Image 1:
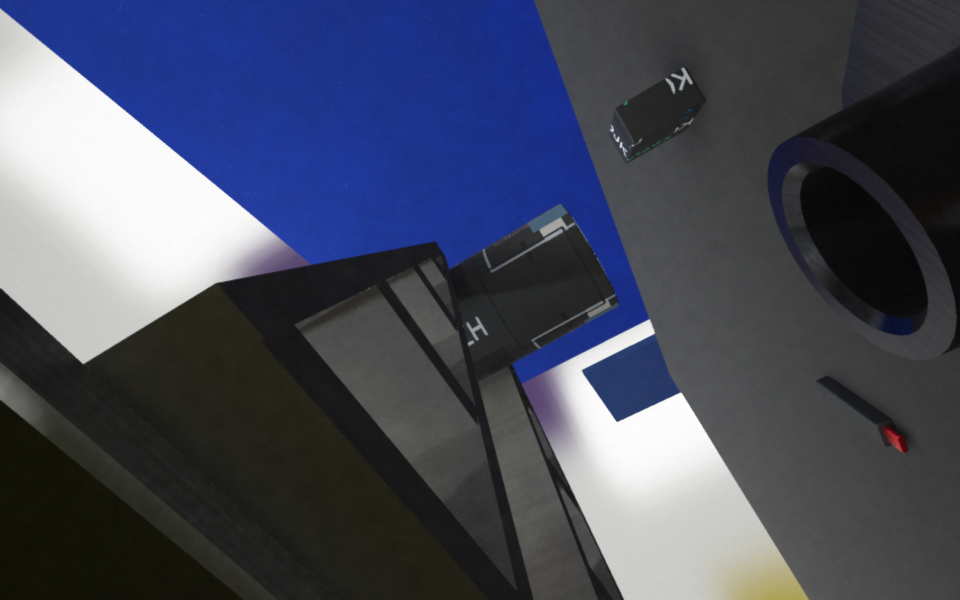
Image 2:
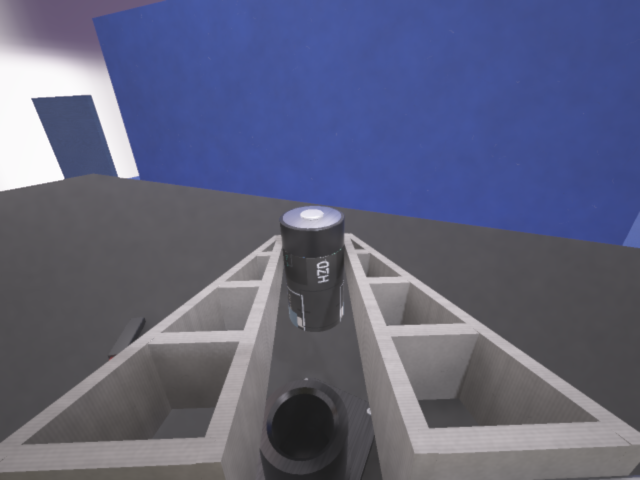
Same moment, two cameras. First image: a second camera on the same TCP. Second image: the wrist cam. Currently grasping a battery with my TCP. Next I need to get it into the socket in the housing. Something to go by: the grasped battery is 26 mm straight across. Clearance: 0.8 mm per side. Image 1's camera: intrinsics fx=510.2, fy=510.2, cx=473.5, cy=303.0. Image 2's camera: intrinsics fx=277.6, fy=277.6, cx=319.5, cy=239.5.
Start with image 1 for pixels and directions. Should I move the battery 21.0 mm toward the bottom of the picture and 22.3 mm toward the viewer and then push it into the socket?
Yes. It's already straight, so go ahead.
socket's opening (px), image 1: (844, 249)
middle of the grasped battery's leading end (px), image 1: (590, 253)
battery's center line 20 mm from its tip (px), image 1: (511, 298)
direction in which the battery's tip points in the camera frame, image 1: [0.85, -0.49, -0.17]
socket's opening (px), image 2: (302, 419)
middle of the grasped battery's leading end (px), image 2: (316, 312)
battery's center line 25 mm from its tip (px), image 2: (314, 268)
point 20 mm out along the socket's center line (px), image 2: (300, 389)
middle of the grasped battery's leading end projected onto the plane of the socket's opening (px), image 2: (317, 362)
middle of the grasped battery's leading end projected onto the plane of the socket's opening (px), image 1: (737, 174)
